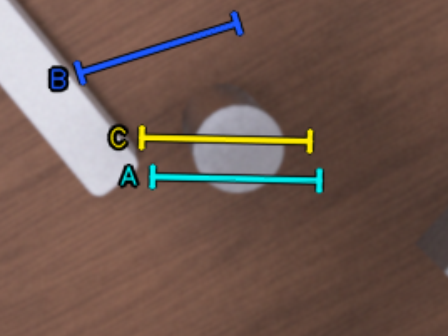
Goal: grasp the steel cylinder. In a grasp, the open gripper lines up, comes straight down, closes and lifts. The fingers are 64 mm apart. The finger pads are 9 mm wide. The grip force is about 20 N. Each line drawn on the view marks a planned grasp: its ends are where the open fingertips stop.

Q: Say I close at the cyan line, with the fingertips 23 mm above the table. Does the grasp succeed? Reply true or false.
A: false
